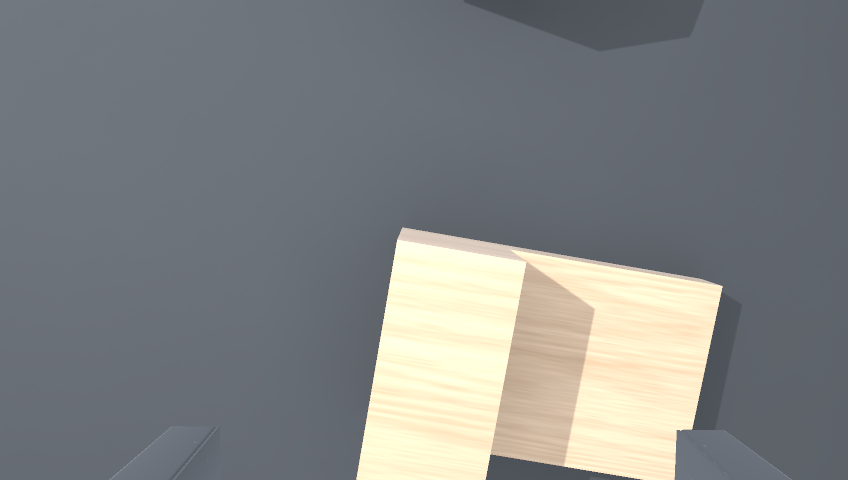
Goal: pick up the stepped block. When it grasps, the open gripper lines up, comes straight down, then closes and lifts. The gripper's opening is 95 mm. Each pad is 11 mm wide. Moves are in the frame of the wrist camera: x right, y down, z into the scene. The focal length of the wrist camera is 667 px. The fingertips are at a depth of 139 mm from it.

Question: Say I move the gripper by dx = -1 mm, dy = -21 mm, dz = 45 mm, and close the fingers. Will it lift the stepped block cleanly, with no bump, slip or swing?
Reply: Yes
